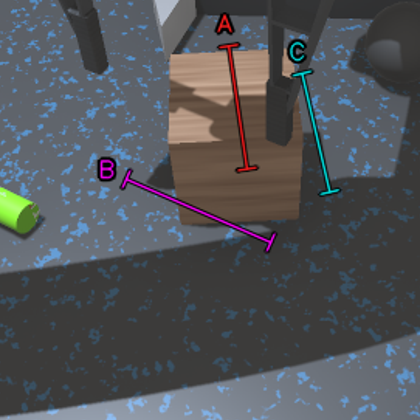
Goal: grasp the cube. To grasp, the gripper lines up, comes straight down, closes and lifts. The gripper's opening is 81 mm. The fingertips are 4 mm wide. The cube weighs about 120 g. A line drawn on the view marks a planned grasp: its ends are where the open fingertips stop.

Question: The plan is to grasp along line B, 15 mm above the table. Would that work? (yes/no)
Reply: no
